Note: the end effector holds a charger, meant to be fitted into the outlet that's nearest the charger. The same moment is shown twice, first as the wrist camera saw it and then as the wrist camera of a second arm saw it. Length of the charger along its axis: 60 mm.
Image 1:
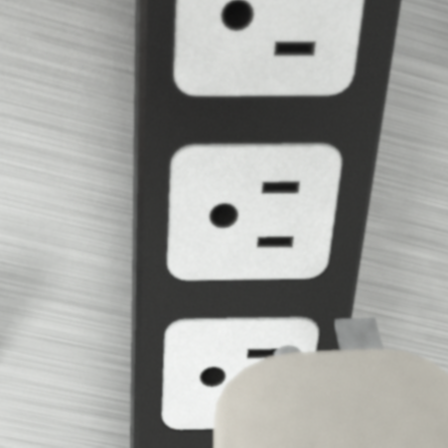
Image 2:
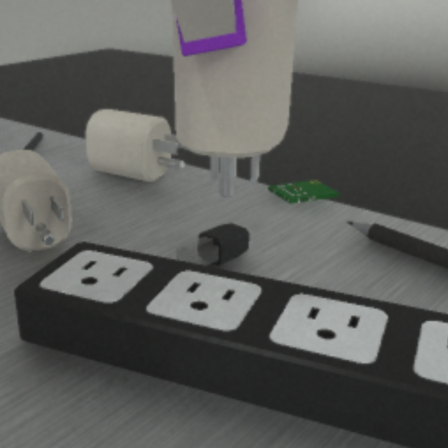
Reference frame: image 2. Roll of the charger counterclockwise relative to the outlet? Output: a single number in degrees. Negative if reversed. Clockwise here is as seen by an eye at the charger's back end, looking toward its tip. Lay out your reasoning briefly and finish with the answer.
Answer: Across its tip, its midline runs from (209, 184) to (254, 188)
Matched to the outlet, that would run from (210, 182) to (253, 189)
So it's rolled about 7° counterclockwise
So: 7
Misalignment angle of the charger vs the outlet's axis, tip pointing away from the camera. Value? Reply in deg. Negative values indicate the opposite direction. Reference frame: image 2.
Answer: 7
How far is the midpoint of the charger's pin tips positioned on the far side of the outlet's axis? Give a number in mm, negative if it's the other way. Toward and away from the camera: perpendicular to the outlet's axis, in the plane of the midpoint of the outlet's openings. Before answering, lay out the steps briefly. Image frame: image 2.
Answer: Image 2: tip at (231, 186), outlet at (205, 297)
Image 1: tip at (323, 353), outlet at (252, 215)
Let g be the gap along the axis, d the offset away from image 2's camera, and s the offset to the right in image 2
s ≈ 6.4 mm
In image 2 it looks 35.0 mm out along the axis: 0.88 g + 0.48 d - 0.01 s = 35.0
In image 1 it looks 4.3 mm across the axis (right is positive): 1.0 d - 0.01 s = 4.3
Solving: g = 37.5 mm, d = 4.4 mm
So: 4.4
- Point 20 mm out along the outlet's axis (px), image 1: (270, 270)
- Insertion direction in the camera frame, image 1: [-0.04, -0.47, 0.88]
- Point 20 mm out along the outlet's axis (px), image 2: (208, 243)
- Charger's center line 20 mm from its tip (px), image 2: (233, 123)
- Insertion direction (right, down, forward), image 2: [0.00, 0.86, 0.50]
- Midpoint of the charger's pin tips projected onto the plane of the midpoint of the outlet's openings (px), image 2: (224, 292)
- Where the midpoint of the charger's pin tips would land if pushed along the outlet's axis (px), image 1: (281, 234)
